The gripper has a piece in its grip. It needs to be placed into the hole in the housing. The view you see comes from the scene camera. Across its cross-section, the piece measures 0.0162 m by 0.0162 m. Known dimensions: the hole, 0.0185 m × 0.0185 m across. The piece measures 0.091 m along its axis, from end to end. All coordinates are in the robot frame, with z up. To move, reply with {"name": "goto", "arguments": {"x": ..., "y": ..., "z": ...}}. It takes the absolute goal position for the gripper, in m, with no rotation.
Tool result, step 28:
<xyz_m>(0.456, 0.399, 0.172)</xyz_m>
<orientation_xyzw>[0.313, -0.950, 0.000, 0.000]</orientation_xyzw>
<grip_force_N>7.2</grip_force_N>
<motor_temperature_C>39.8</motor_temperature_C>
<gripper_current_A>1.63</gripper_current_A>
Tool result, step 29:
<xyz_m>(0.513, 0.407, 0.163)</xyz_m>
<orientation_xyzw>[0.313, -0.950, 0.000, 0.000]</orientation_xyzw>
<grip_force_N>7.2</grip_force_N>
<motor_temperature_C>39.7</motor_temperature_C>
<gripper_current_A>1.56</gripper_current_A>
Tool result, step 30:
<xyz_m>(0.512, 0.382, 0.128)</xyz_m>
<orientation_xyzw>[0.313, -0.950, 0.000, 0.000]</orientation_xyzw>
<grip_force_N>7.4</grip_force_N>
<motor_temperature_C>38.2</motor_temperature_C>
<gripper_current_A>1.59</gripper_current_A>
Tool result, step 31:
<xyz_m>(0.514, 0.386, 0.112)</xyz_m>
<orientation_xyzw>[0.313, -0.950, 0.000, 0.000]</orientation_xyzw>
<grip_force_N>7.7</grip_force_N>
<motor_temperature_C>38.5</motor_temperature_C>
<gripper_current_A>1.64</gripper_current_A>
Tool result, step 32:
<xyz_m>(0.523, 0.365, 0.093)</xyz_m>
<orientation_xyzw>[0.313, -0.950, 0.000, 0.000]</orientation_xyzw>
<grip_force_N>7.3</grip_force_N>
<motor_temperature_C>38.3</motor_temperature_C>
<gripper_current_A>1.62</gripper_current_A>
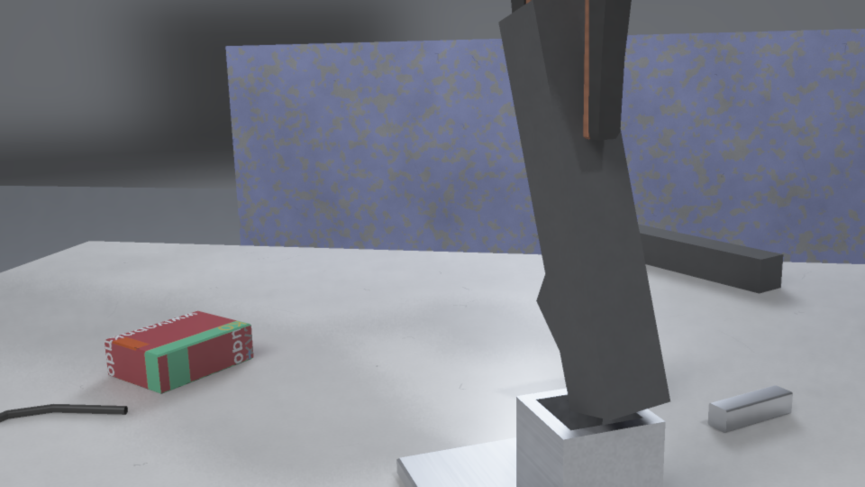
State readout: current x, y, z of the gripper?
(0.523, 0.365, 0.093)
